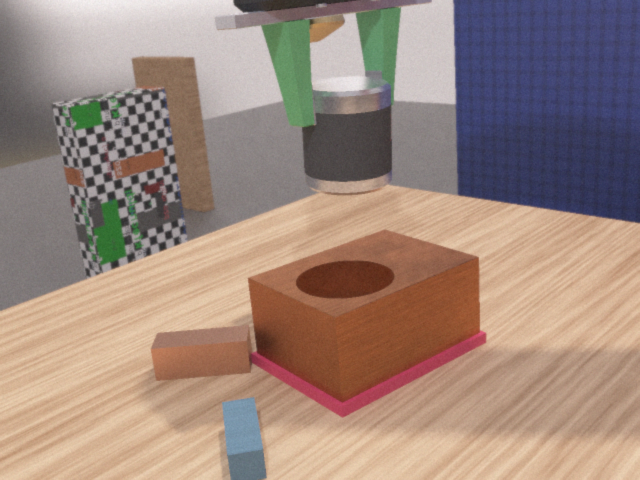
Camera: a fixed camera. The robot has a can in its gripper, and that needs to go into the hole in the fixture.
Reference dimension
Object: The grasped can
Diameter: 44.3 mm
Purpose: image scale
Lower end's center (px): (348, 183)
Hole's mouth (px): (344, 278)
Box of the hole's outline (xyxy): [295, 260, 394, 298]
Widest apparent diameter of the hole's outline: 99 px
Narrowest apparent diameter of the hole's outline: 38 px
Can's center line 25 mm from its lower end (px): (346, 135)
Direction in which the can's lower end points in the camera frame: [0.05, 0.93, 0.36]
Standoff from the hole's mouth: 50.3 mm
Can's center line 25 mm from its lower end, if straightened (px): (345, 134)
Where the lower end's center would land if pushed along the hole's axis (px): (355, 274)
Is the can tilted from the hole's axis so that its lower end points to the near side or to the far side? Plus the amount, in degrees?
2° to the far side
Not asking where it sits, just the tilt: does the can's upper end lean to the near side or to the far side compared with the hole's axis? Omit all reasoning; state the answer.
Near side
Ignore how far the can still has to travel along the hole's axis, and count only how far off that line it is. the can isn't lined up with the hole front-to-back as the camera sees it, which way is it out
back, away from the camera
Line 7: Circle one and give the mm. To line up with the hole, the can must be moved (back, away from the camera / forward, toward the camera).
Forward, toward the camera, 4.3 mm
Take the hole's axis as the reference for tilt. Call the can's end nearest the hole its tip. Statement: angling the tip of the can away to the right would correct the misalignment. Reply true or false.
true
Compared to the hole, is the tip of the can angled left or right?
Left.
